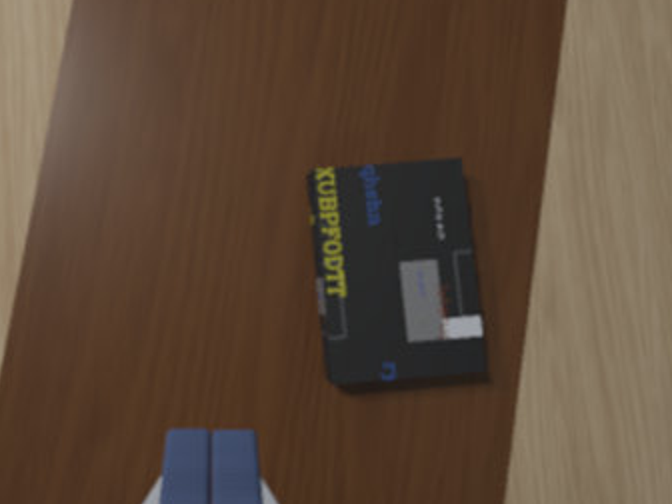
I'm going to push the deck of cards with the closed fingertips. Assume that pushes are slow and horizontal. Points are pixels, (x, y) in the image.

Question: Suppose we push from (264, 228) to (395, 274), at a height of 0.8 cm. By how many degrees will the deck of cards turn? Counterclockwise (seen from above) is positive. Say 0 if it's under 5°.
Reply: 0
